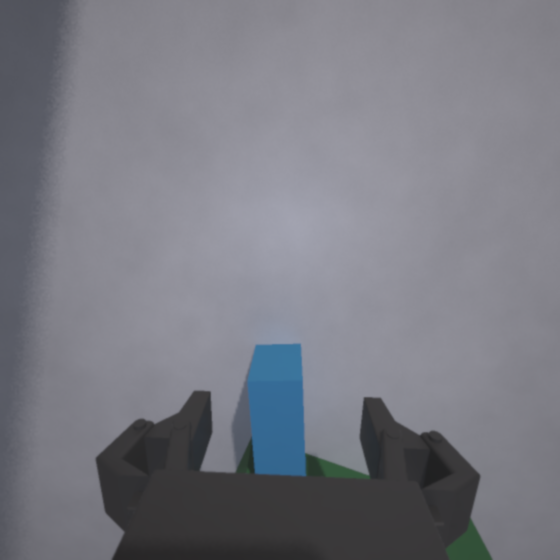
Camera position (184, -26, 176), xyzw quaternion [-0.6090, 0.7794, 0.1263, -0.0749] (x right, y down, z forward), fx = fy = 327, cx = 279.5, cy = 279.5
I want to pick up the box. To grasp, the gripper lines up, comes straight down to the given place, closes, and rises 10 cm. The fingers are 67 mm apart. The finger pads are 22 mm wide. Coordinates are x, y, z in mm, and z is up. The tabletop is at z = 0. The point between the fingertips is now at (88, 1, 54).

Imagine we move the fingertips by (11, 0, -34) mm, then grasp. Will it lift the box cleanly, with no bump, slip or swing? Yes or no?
Yes
